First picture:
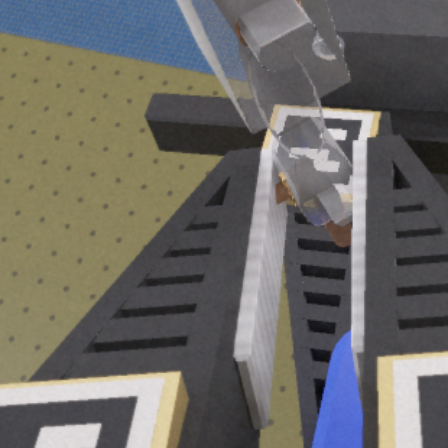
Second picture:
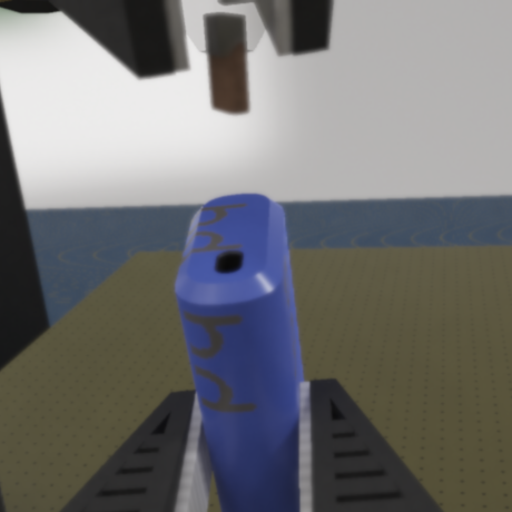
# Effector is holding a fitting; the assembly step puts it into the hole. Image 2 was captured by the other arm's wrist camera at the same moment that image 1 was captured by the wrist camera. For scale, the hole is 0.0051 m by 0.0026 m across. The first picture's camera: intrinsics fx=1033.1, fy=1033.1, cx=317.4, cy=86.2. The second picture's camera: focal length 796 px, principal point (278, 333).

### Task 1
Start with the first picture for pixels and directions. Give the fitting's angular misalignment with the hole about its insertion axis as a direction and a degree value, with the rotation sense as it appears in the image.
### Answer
anticlockwise 38 deg
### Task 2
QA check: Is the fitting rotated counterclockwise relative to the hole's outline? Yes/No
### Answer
Yes
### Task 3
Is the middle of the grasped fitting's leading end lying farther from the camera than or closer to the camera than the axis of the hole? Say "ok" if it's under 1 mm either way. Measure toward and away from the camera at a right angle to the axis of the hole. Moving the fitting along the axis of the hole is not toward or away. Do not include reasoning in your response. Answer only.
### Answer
Farther
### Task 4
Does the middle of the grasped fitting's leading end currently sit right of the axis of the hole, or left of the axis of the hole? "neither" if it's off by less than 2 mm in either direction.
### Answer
neither
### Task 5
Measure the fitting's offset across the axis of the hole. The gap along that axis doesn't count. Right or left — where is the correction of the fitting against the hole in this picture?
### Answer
Right
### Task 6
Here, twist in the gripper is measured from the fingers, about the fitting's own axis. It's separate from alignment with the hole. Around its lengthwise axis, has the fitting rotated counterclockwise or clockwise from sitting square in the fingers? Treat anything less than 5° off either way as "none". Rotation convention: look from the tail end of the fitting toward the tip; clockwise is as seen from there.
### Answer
Counterclockwise
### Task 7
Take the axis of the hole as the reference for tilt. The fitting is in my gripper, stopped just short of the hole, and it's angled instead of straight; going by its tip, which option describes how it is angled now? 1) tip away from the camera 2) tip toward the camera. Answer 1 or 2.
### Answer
1
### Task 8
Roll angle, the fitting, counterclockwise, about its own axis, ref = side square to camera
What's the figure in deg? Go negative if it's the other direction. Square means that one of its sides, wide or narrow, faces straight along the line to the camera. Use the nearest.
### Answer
9
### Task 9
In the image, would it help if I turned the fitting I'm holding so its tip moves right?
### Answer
No
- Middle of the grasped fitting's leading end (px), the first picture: (339, 229)
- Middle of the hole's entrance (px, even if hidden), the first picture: (376, 367)
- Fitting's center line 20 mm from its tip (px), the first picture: (294, 118)
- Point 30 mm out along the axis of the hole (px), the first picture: (345, 219)
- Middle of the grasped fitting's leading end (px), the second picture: (230, 110)
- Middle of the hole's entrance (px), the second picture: (229, 261)
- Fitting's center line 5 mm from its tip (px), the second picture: (226, 53)
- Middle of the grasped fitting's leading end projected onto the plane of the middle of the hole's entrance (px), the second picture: (255, 286)
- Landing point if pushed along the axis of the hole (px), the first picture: (358, 315)
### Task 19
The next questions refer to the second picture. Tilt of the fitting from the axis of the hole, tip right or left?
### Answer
Left
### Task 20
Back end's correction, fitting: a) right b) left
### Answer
b
